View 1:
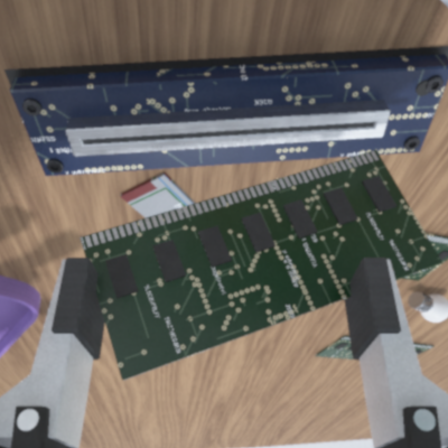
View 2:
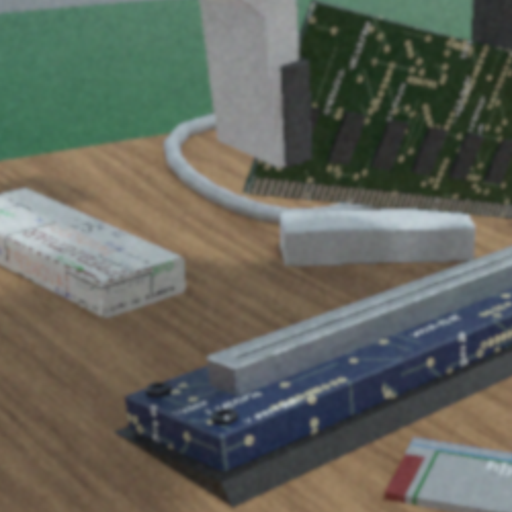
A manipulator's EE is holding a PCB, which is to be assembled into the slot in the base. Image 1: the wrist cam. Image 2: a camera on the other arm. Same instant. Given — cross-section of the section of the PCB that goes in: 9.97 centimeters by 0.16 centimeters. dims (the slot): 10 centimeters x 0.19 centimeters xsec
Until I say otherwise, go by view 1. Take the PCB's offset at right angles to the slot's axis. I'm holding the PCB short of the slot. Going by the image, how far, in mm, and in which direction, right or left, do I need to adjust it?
1 mm, right
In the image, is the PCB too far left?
Yes
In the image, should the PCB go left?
No
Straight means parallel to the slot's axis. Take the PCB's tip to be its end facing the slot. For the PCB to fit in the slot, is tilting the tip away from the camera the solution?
Yes
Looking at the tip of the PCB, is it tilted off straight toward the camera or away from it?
Toward
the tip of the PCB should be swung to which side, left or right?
right
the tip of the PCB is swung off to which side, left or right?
left
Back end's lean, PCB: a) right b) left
a
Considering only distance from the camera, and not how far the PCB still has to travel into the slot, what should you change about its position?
Move it closer to the camera
